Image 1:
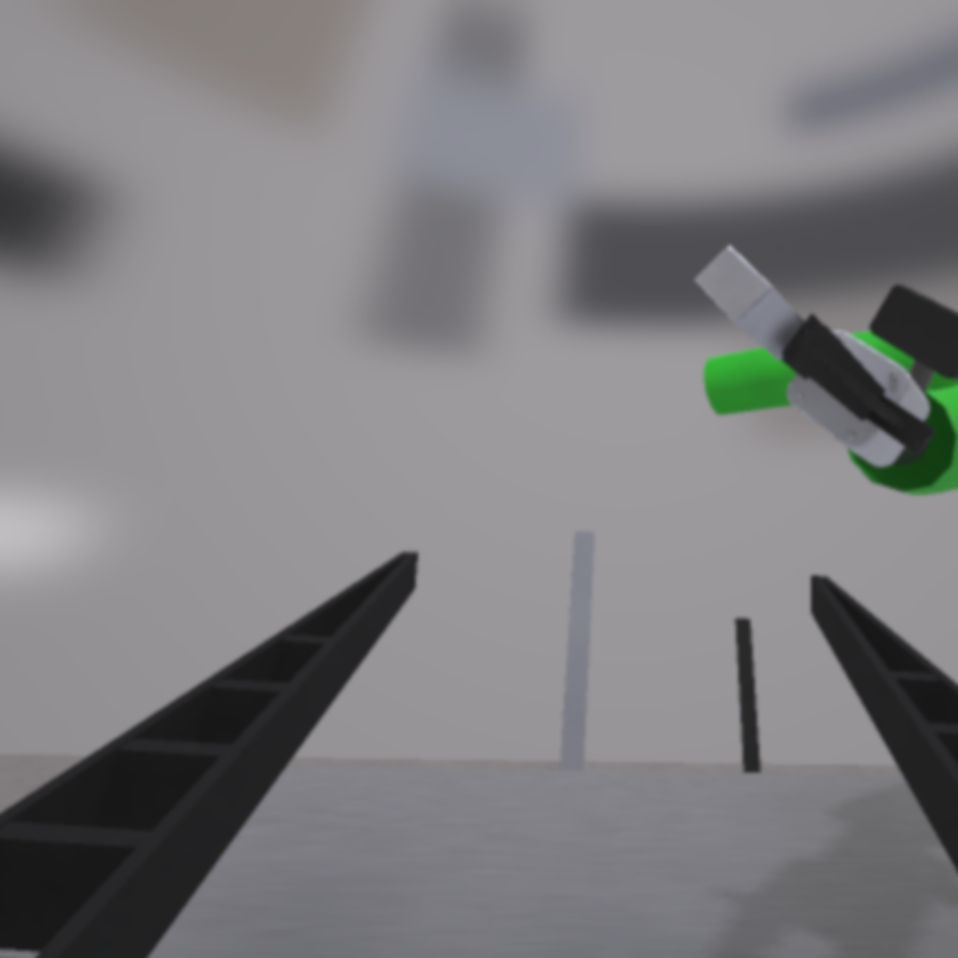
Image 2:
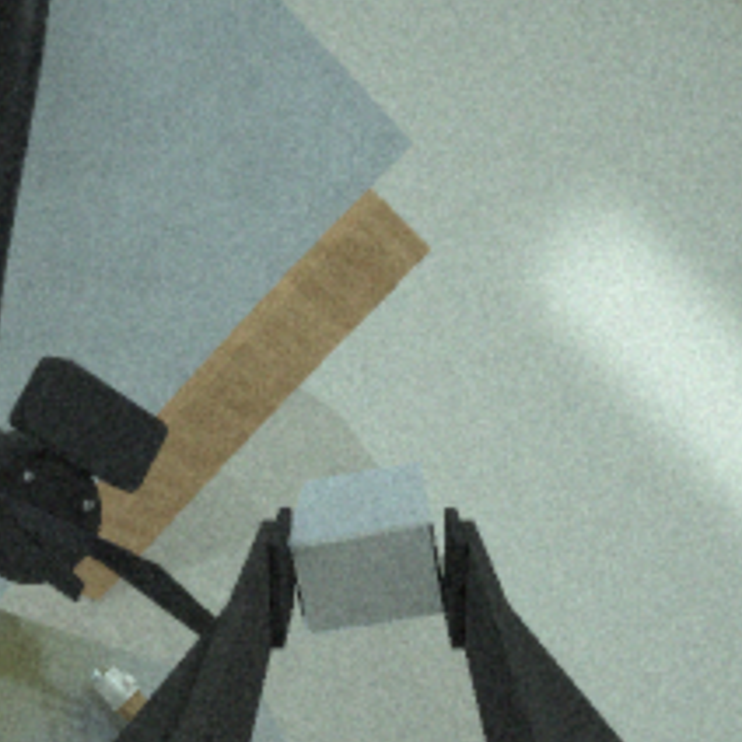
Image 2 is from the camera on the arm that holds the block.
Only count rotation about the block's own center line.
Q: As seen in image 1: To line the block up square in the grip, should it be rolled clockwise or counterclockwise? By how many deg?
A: counterclockwise, 10°

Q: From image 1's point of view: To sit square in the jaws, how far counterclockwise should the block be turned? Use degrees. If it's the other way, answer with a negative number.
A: +10
